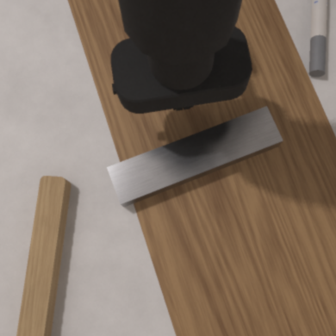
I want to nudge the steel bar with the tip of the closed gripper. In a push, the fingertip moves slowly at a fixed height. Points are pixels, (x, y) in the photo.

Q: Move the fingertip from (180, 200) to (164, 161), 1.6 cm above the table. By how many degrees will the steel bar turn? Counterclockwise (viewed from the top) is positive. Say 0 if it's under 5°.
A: -20
